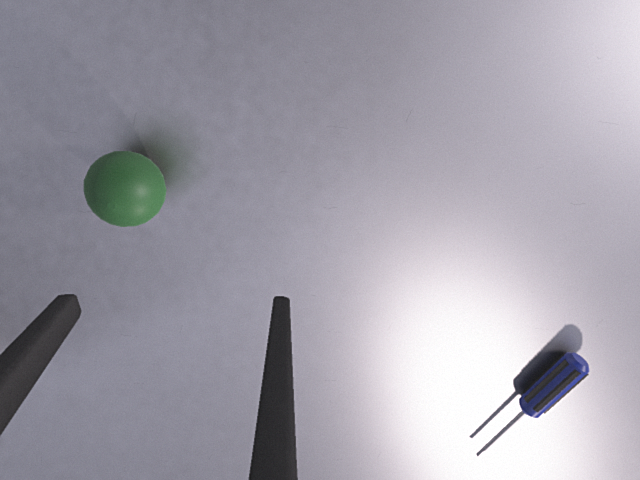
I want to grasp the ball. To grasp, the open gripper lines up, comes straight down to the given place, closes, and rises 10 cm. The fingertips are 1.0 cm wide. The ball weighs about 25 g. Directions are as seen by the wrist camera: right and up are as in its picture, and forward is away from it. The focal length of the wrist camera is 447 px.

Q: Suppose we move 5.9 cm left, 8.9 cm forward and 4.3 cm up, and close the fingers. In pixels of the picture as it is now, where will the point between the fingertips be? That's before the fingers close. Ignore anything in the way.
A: [120, 200]

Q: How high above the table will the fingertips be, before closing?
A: 3.8 cm

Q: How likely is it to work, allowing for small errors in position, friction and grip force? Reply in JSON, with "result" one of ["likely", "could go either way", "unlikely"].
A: {"result": "unlikely"}
